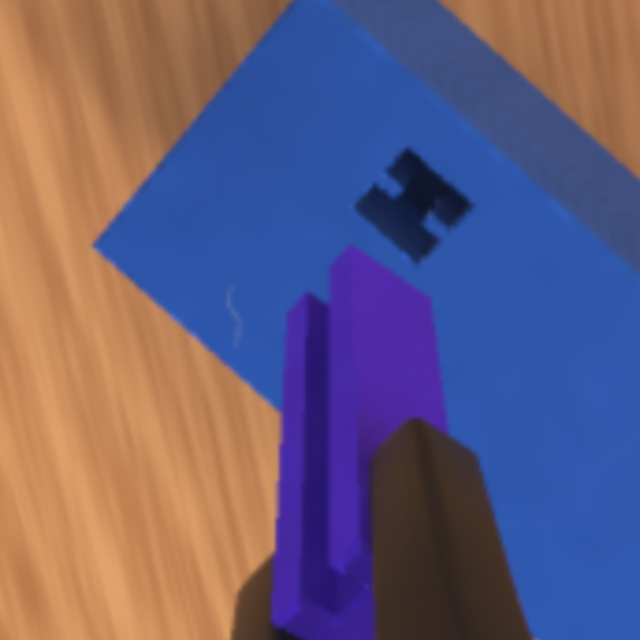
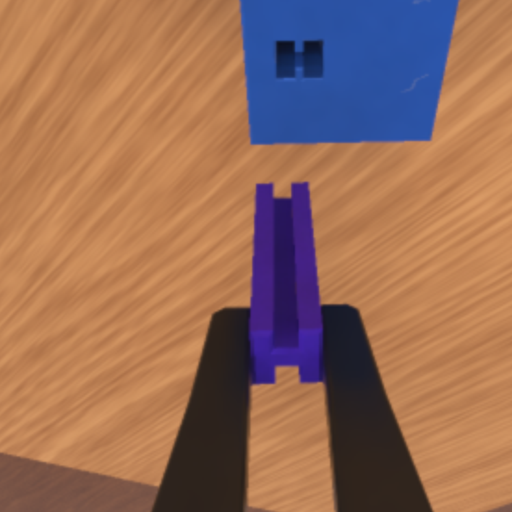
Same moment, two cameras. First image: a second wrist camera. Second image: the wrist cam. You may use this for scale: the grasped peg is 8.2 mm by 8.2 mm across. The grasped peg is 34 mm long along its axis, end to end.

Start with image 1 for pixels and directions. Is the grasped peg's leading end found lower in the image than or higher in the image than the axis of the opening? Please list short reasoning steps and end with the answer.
Tip at [358, 302], opening at [411, 207]
Gap along the axis ≈ 36.8 mm
Pushed straight in, it lands at [437, 186]
Its miss has a component of 22.8 px up in the image
Scale that way ≈ 9.02 px/mm
Offset = 22.8 / 9.02 = 2.5 mm
Final answer: higher

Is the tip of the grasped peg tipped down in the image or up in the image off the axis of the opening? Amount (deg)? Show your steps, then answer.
Tip at [358, 302]
30 mm back along its center line: [369, 571]
If it were straight, that would be at [242, 474]
The difference has a component of 97.1 px down in the image
At about 15.18 px/mm, that's 97.1 / 15.18 = 6.4 mm
Its tail end leans asin(6.4 / 30) = 12° that way, so its tip points up in the image
Final answer: up, 12°

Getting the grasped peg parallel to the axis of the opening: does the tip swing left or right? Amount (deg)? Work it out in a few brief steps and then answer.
Tip at [358, 302]
30 mm back along its center line: [369, 571]
If it were straight, that would be at [242, 474]
The difference has a component of 119.1 px right
At about 16.46 px/mm, that's 119.1 / 16.46 = 7.2 mm
Its tail end leans asin(7.2 / 30) = 14° that way, so its tip points left
Final answer: right, 14°
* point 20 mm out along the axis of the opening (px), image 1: [370, 265]
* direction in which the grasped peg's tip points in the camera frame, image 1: [-0.03, -0.45, 0.89]
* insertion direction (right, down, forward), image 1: [0.22, -0.25, 0.94]
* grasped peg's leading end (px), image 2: [282, 203]
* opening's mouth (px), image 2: [299, 60]
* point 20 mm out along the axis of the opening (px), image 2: [302, 131]
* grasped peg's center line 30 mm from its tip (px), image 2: [286, 336]
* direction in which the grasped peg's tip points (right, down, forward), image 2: [-0.03, -0.45, 0.89]
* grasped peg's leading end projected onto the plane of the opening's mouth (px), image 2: [280, 59]
